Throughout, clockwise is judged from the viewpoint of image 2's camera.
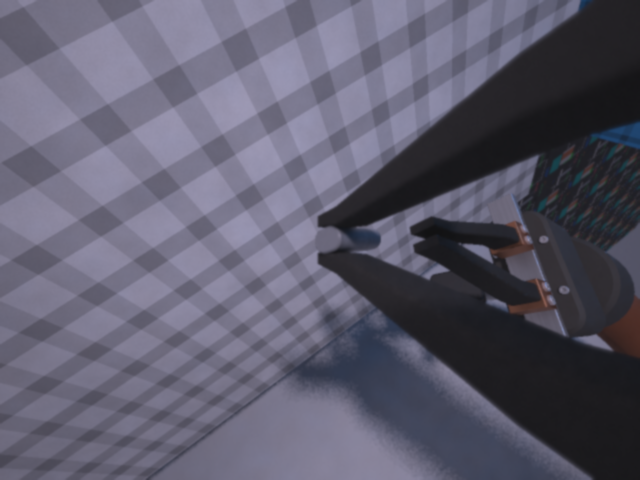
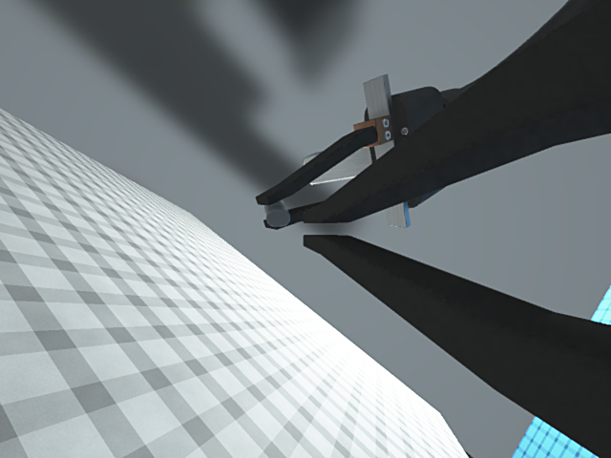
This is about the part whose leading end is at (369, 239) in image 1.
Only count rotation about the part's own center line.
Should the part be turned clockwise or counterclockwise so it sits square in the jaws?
counterclockwise
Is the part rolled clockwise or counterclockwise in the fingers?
clockwise
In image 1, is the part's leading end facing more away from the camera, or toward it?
away
